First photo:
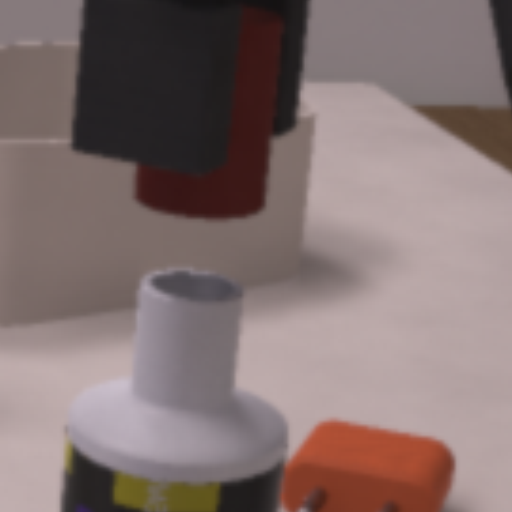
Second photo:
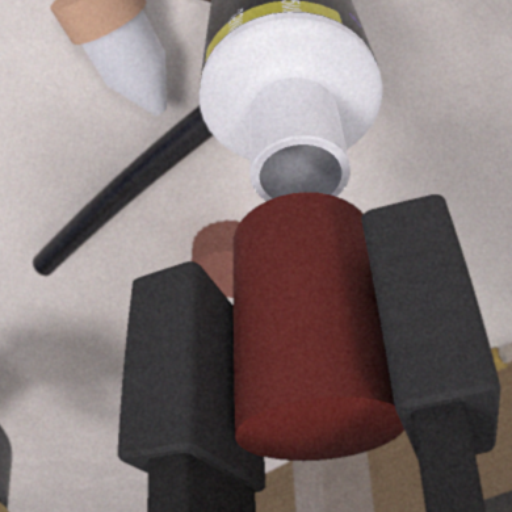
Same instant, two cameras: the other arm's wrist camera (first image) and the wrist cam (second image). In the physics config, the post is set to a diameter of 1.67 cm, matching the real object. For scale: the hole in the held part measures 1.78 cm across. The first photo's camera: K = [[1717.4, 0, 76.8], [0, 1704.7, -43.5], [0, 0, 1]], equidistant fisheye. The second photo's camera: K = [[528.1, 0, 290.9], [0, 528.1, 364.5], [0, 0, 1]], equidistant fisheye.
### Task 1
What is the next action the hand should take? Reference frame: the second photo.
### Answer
Move the held part 0.8 mm right. Then slide it straight on.
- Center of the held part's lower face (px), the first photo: (199, 201)
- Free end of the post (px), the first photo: (192, 285)
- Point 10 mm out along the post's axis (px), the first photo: (198, 225)
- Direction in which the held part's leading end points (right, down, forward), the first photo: [-0.07, 0.99, 0.12]
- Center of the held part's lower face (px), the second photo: (302, 241)
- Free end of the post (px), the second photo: (300, 176)
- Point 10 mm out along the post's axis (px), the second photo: (305, 219)
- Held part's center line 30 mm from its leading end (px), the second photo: (322, 431)
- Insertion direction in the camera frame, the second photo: [-0.06, -0.88, 0.47]
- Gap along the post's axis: 14.2 mm
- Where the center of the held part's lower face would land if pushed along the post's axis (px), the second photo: (296, 178)
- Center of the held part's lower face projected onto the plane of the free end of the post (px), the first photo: (191, 286)
